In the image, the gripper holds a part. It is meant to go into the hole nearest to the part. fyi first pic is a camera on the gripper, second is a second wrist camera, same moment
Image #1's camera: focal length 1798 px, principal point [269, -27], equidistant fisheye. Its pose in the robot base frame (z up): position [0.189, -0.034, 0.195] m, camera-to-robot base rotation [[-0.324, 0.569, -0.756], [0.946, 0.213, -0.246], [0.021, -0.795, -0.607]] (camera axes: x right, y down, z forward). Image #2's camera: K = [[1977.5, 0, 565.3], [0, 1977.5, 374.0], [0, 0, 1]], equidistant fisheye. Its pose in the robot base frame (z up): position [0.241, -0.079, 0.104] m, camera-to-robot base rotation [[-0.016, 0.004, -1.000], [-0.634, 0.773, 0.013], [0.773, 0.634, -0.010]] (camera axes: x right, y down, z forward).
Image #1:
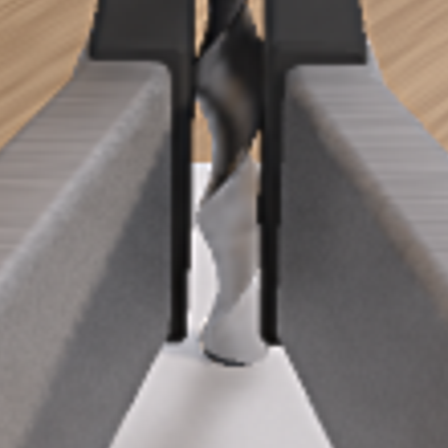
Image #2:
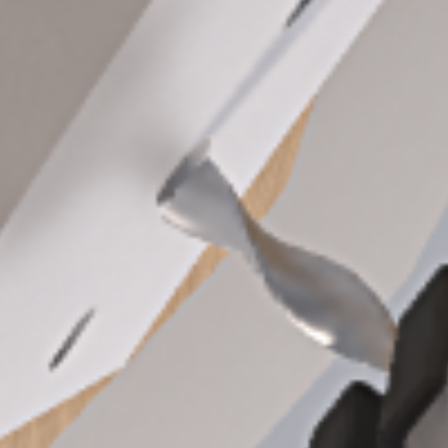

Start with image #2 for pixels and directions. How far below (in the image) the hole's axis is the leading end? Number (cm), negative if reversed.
0.1
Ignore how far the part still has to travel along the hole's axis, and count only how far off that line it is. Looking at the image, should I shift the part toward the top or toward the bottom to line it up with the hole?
Shift it toward the top of the image.
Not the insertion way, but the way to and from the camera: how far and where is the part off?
2 mm too close to the camera
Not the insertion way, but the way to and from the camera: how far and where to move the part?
2 mm farther from the camera
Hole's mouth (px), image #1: [234, 337]
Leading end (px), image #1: [234, 349]
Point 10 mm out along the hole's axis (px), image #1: [235, 263]
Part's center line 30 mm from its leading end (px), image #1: [228, 104]
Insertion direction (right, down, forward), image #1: [-0.02, 0.79, 0.61]
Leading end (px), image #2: [184, 188]
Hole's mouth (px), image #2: [185, 172]
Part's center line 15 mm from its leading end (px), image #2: [330, 304]
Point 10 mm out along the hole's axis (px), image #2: [278, 249]
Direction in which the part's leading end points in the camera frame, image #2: [-0.79, -0.62, 0.02]
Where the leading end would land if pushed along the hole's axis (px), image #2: [171, 177]
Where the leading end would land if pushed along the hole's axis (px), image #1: [234, 359]
